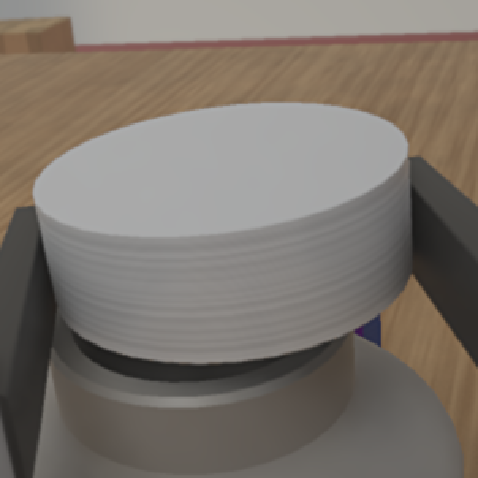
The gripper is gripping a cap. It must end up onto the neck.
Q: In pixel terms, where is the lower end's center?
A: [228, 267]
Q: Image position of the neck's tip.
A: [194, 309]
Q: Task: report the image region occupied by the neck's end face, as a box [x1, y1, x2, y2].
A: [50, 244, 344, 397]
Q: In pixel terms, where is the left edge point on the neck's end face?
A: [51, 323]
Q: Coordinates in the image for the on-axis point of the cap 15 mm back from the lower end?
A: [217, 185]
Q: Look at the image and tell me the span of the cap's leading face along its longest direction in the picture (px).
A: 356 px
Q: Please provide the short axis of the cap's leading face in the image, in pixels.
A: 161 px
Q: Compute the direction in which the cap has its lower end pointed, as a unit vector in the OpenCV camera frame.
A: [0.16, 0.91, 0.37]
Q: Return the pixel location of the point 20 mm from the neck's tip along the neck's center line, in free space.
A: [182, 203]
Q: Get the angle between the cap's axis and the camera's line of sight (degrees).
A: 64°
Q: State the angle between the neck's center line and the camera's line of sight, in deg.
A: 60°
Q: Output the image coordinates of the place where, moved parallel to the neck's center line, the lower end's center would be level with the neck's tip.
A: [232, 304]
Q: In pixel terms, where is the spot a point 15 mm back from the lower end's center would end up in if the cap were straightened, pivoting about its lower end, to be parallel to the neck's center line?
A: [220, 185]
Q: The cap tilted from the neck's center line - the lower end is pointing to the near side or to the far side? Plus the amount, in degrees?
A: Near side, 1°
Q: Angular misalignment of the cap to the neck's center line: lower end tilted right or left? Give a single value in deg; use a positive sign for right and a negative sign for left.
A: 2
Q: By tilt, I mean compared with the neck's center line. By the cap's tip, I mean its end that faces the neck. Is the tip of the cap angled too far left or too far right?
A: Too far right
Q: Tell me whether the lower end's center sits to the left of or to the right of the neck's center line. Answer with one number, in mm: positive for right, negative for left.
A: 6.5
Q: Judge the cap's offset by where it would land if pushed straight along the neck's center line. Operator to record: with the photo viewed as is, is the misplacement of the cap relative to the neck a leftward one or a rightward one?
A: Rightward
